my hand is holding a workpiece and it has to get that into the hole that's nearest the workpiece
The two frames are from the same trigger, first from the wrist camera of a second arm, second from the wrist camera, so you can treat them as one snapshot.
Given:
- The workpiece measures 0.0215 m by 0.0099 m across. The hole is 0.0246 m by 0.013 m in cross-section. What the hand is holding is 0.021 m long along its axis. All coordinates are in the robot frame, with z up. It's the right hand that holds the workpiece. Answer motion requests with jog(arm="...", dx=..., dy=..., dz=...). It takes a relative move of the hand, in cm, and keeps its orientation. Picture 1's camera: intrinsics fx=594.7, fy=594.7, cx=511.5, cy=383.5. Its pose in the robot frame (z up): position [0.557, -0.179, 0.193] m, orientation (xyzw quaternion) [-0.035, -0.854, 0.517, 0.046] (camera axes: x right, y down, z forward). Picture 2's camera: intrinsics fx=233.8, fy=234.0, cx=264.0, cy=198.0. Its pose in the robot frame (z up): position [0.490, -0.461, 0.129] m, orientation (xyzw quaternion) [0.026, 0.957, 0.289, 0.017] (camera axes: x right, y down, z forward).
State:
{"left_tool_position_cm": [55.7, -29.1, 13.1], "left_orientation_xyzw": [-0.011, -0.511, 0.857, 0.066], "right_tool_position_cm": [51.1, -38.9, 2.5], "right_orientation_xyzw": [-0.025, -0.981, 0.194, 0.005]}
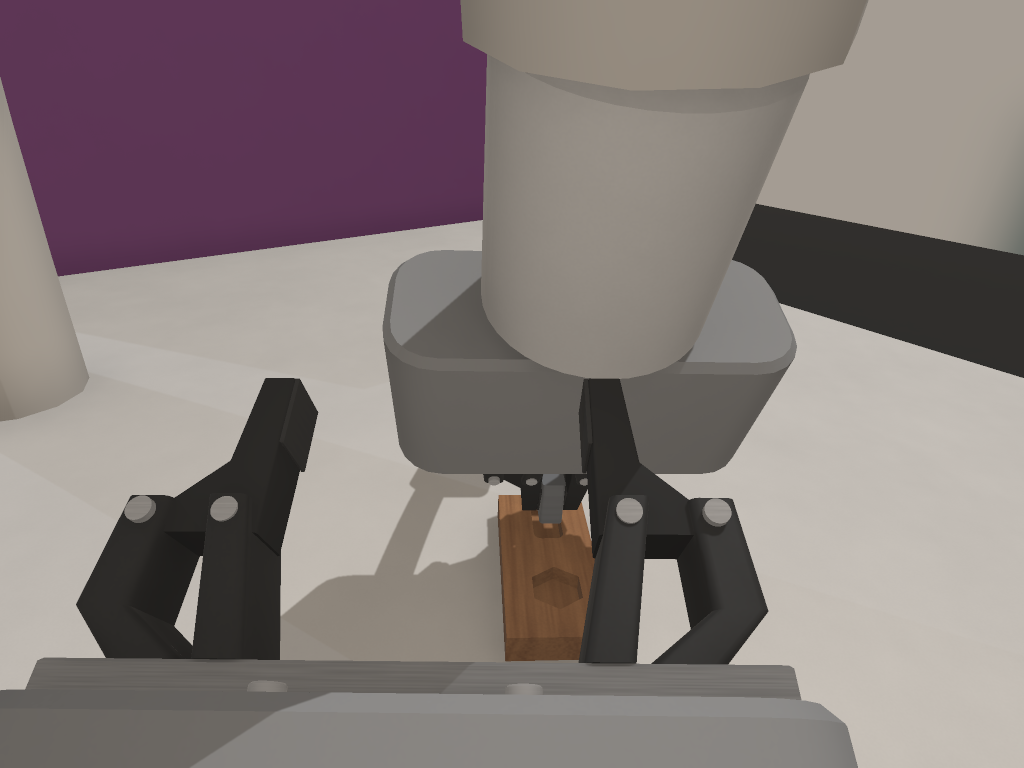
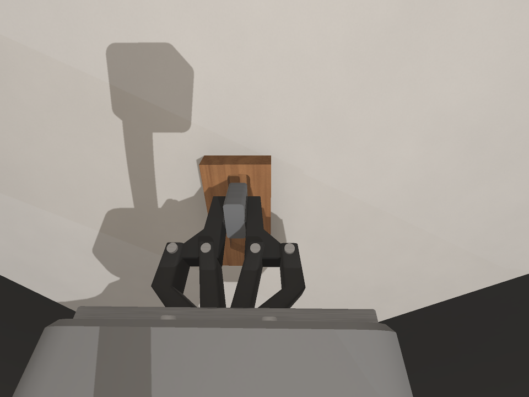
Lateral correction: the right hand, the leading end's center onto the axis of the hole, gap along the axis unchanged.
jog(arm="right", dx=0.0, dy=0.0, dz=0.0)
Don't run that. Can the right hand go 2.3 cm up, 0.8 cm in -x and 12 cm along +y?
jog(arm="right", dx=-0.8, dy=12.0, dz=2.3)
